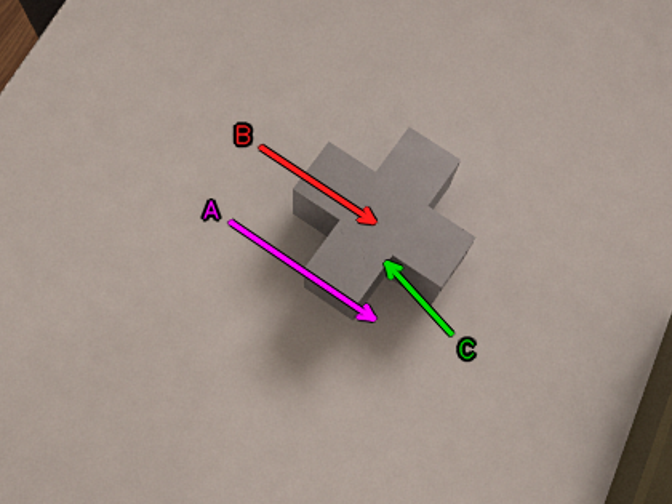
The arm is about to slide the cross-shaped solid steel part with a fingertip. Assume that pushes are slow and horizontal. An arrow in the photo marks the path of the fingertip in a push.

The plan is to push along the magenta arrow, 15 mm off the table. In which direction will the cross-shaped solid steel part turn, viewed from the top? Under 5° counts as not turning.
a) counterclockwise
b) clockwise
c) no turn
a
